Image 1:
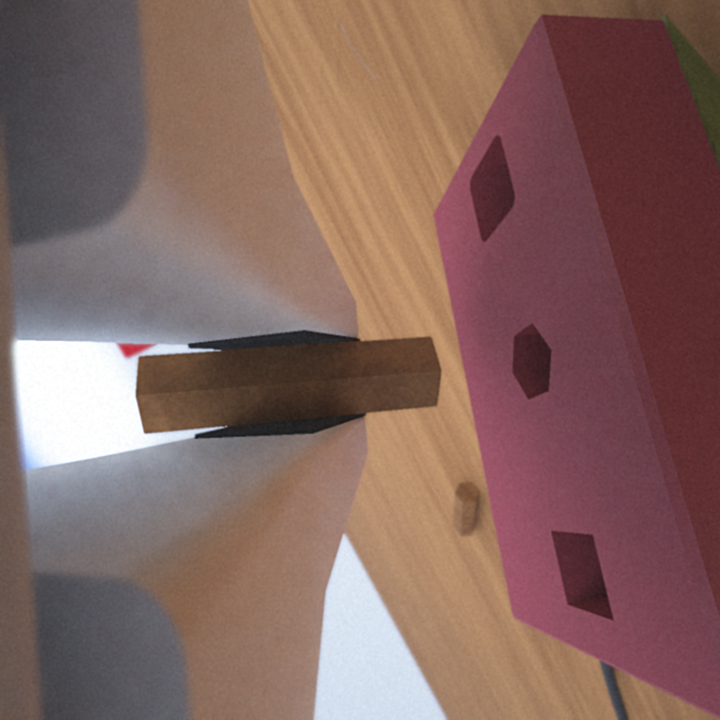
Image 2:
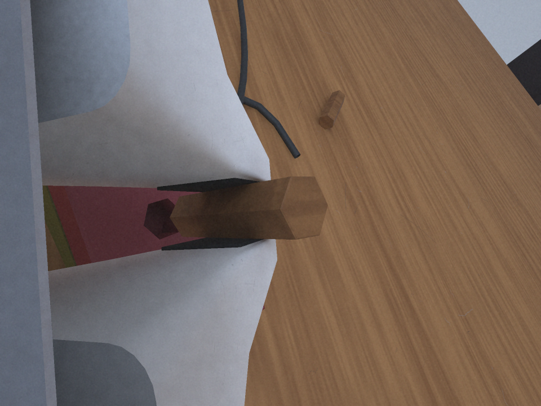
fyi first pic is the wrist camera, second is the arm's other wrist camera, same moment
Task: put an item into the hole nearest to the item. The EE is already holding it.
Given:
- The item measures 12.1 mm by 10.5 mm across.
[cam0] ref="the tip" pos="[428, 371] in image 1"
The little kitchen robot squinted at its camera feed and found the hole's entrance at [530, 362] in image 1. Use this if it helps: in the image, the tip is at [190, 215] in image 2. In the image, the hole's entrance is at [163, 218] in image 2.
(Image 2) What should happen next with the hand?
Turn the item 14 degrees anticlockwise, as seen from its rear end. Then push it straight in.
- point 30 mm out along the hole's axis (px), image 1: [349, 379]
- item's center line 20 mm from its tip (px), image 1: [299, 382]
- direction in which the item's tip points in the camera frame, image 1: [0.98, -0.07, 0.20]
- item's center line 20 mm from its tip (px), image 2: [234, 212]
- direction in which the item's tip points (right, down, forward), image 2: [-0.66, 0.07, 0.75]
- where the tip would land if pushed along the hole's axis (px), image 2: [163, 218]
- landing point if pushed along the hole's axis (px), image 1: [531, 361]
